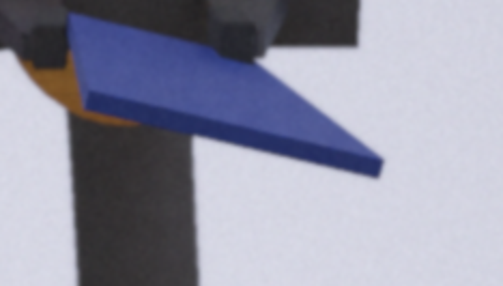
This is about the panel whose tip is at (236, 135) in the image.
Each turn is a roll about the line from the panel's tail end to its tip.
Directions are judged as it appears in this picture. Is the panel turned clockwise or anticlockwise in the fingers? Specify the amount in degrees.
14° clockwise
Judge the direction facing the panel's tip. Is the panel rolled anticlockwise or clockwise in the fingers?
clockwise
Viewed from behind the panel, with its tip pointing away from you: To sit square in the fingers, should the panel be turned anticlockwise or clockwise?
clockwise
